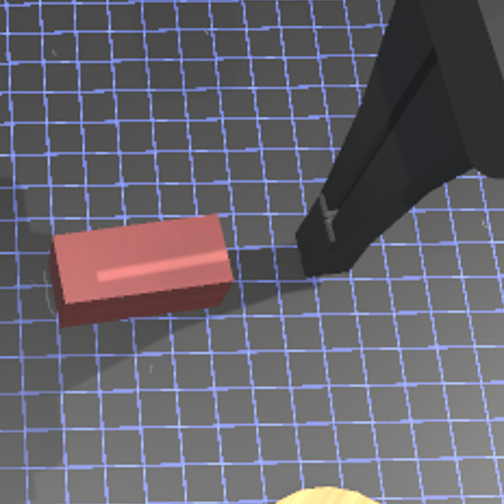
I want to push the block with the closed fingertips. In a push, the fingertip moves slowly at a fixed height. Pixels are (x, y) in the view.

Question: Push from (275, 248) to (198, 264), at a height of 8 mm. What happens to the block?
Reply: It slides along with almost no turn.
